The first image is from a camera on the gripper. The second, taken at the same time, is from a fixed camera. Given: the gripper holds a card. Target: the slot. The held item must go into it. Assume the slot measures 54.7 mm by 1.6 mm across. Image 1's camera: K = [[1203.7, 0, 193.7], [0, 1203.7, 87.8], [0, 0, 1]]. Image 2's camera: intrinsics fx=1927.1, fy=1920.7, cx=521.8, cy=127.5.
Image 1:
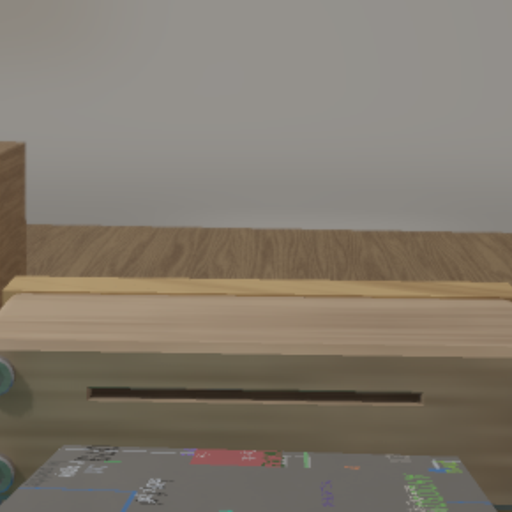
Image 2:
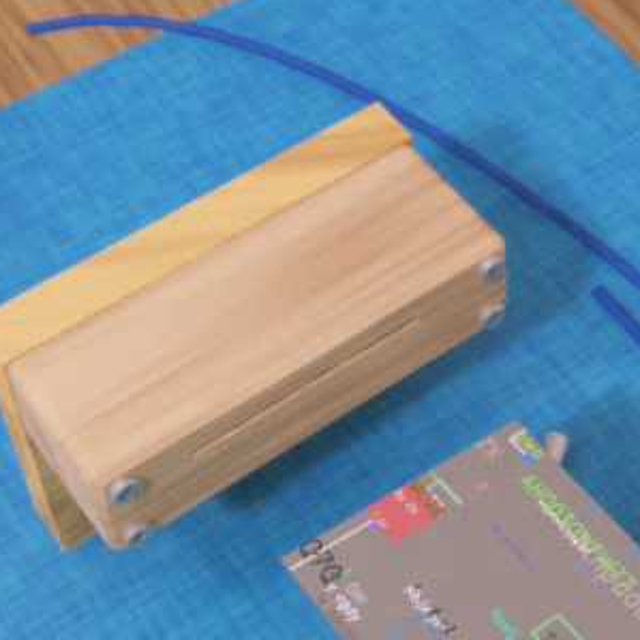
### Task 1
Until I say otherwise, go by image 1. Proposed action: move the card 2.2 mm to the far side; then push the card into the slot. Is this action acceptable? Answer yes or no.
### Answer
No. Tilt the card's tail end 2° right and 10° to the far side, pivoting on its tip. Then make that move, and slide it straight in.
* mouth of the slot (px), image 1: (254, 396)
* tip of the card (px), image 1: (258, 453)
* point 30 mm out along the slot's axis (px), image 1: (258, 462)
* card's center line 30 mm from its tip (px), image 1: (250, 503)
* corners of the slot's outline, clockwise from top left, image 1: (93, 389), (417, 394), (417, 403), (93, 398)
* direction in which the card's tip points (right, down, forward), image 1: [0.08, 0.11, 0.99]
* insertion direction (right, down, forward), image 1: [0.03, -0.05, 1.00]
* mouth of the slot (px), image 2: (308, 384)
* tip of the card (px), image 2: (401, 488)
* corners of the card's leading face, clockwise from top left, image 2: (286, 554), (509, 422), (510, 425), (287, 557)
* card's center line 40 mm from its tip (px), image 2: (518, 622)
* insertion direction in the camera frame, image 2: [-0.61, -0.58, 0.53]
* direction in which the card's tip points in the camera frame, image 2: [-0.57, -0.48, 0.67]
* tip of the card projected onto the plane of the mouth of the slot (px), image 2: (307, 378)
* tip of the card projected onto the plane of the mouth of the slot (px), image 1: (254, 383)
